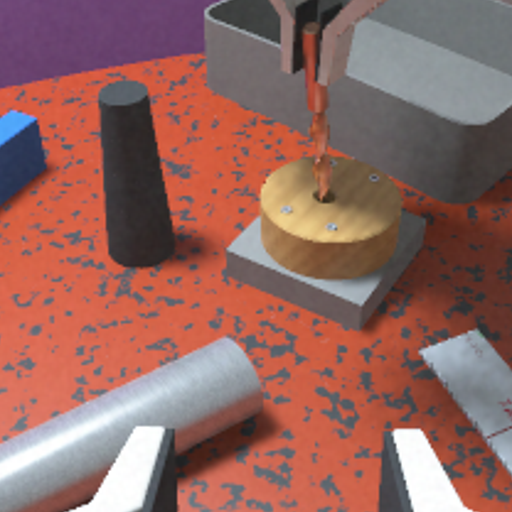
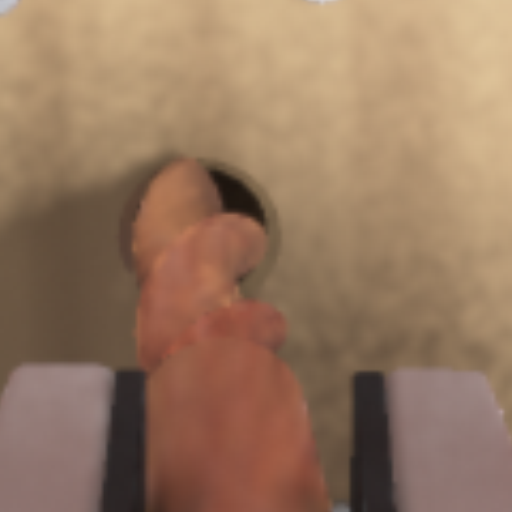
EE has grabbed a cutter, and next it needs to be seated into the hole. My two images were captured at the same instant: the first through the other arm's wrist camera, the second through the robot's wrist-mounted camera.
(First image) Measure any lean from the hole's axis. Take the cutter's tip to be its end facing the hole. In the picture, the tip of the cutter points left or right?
right
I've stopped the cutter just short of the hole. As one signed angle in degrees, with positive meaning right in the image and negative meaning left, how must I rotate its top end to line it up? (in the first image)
5°
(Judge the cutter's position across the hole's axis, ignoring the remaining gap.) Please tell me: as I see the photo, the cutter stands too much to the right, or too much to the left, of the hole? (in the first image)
Too much to the left
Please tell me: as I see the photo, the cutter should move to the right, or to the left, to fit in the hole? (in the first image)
To the right
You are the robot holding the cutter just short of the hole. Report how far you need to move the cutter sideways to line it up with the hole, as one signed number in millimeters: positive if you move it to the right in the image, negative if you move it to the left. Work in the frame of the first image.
+0.9 mm
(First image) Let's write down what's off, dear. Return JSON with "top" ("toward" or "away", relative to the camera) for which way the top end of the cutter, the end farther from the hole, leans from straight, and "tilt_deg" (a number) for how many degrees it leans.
{"top": "toward", "tilt_deg": 5}
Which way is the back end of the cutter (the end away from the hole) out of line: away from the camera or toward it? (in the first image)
Toward it
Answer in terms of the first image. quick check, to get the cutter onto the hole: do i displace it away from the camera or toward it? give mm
away from the camera, 2.1 mm
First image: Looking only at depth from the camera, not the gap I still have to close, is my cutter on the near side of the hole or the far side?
It's on the near side.
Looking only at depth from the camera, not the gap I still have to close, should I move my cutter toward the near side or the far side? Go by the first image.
Toward the far side.
